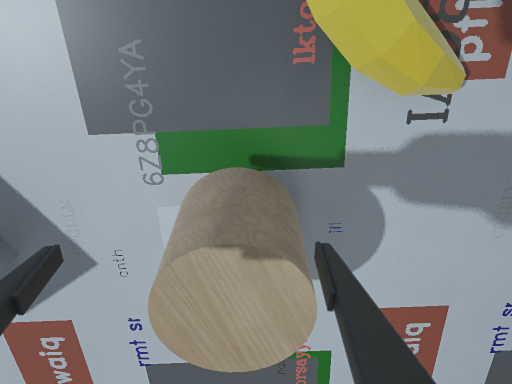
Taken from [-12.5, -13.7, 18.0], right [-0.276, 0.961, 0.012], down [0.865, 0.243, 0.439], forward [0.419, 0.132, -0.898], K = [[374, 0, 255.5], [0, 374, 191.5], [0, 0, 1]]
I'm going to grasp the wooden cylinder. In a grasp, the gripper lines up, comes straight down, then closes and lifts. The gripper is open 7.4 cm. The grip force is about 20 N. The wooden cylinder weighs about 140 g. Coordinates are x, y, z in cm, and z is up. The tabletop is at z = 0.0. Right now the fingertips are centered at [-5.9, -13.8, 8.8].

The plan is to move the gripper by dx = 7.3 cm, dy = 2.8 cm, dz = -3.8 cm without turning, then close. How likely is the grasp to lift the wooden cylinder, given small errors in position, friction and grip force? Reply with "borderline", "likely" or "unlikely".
unlikely

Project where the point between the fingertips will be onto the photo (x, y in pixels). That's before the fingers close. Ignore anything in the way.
[228, 341]

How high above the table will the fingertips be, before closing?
5.1 cm
